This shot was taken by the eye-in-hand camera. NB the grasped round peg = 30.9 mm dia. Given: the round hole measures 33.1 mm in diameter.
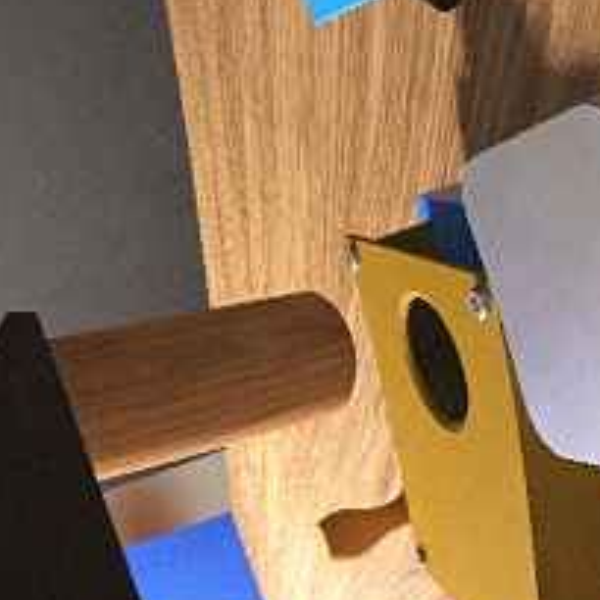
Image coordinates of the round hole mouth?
(431, 362)
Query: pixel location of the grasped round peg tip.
(319, 352)
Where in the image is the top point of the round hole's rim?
(408, 299)
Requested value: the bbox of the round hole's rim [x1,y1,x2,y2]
[401, 298, 465, 425]
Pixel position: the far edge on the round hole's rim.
(411, 368)
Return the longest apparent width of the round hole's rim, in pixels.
133 px
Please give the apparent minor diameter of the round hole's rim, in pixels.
47 px
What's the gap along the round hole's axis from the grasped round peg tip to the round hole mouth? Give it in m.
0.0260 m
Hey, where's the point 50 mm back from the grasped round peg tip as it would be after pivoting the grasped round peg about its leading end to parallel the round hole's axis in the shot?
(126, 422)
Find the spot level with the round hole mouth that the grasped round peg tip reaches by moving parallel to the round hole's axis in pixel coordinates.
(412, 317)
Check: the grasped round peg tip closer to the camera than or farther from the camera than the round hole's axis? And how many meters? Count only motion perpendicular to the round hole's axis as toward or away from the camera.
farther, 0.0022 m
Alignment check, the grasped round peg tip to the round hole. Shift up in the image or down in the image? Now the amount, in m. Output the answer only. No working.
down, 0.0121 m
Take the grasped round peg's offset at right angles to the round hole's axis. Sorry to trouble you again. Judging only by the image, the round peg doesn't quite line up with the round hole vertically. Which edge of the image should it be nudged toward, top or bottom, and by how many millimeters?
Bottom, 12.1 mm
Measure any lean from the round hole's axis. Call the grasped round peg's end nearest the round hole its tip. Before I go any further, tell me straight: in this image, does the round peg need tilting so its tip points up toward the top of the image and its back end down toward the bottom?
Yes
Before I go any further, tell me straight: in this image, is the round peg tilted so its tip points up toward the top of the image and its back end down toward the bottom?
No
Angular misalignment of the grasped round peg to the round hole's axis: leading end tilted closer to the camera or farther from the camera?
farther
